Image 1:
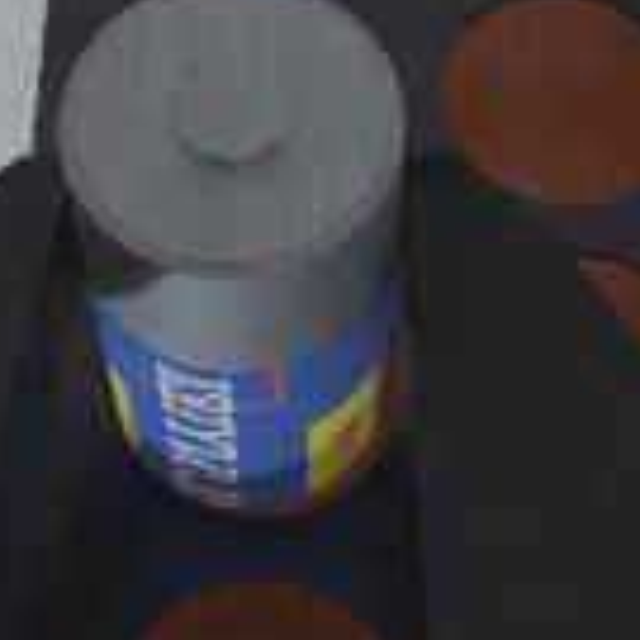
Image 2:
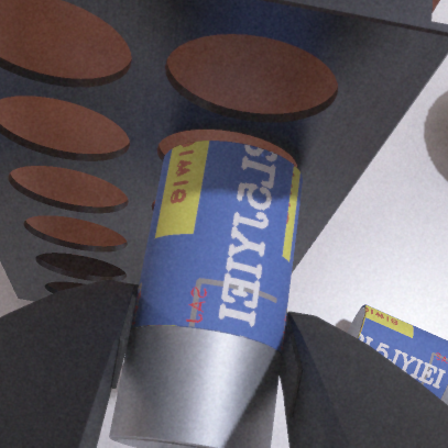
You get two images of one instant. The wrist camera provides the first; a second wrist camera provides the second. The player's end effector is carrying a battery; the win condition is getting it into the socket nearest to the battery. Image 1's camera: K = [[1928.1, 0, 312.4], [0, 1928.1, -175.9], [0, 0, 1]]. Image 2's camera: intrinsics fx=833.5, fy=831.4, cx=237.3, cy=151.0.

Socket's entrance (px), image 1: [264, 378]
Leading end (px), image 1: [249, 373]
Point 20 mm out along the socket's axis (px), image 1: [259, 291]
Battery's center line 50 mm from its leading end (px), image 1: [232, 116]
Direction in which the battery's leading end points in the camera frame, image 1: [0.00, 0.61, 0.79]
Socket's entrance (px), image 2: [227, 161]
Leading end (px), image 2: [233, 170]
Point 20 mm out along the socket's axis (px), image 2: [210, 264]
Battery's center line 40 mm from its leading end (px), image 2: [198, 389]
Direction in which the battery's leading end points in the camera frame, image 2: [0.14, -0.90, 0.41]
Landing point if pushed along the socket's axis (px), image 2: [234, 163]
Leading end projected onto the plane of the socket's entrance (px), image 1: [250, 379]

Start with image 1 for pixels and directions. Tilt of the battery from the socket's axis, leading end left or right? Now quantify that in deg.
0.0°

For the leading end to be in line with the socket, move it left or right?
Right

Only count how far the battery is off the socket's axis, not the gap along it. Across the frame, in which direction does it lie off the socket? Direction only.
left
